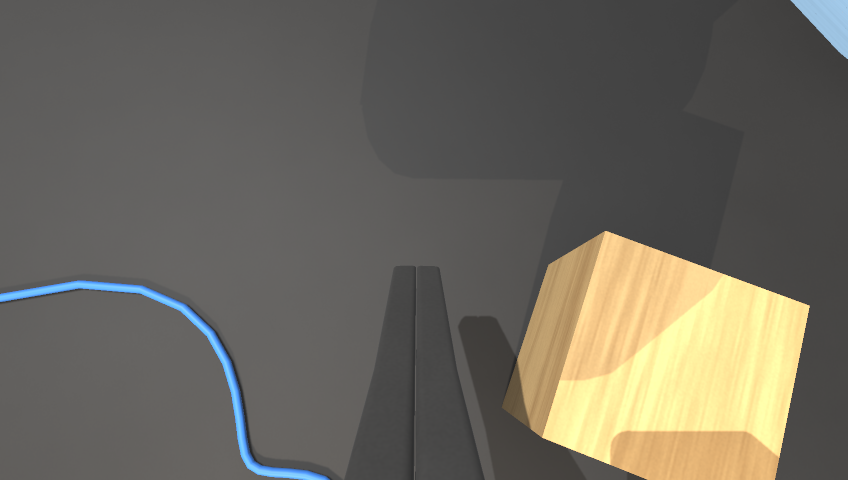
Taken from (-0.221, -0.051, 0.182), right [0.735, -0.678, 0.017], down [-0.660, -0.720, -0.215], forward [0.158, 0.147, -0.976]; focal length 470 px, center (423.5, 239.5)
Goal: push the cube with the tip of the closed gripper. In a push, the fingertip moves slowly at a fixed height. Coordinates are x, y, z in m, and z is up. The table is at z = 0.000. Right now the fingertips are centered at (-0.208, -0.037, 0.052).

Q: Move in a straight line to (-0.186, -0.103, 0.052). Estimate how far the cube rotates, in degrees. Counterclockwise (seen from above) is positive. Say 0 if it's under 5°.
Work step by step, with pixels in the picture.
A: The push goes from (416, 273) to (646, 398).
In the picture, it goes mostly right.
The center of mass is at (631, 364). Projected to the push's height, it's at (670, 368).
The push's line passes below the center of mass.
Pushing right, below the center of mass, turns it counterclockwise.
Answer: 31
